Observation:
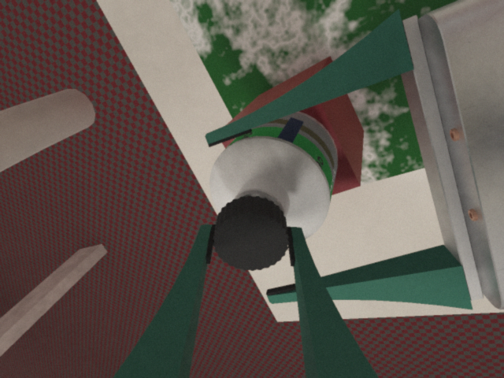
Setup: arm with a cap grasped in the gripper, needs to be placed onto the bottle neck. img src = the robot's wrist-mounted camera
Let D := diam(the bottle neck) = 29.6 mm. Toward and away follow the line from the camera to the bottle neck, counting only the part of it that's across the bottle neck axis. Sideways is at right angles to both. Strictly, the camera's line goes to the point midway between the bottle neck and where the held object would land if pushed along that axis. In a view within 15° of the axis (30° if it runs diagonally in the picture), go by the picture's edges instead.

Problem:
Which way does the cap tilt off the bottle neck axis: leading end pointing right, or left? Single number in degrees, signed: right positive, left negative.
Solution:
-16

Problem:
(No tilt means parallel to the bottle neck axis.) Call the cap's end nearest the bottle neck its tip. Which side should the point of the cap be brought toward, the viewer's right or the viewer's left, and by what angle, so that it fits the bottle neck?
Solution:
The viewer's right, 16°

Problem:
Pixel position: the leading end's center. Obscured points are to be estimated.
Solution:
(251, 225)

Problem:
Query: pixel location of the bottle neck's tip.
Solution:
(257, 213)

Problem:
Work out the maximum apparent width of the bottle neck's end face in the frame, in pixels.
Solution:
53

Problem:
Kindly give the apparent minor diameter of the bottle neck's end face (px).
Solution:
41

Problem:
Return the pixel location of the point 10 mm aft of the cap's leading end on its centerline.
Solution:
(251, 238)

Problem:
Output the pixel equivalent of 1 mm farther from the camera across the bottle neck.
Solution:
1.5

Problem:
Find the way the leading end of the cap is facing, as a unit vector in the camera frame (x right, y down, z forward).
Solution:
[0.01, -0.52, 0.85]

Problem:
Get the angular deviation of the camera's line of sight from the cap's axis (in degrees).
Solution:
38

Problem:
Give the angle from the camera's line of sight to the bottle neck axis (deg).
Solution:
39

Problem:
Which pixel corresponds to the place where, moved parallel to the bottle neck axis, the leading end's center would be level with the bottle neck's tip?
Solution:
(257, 212)

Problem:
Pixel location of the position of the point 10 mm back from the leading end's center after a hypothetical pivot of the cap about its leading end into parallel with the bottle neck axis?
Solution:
(244, 237)
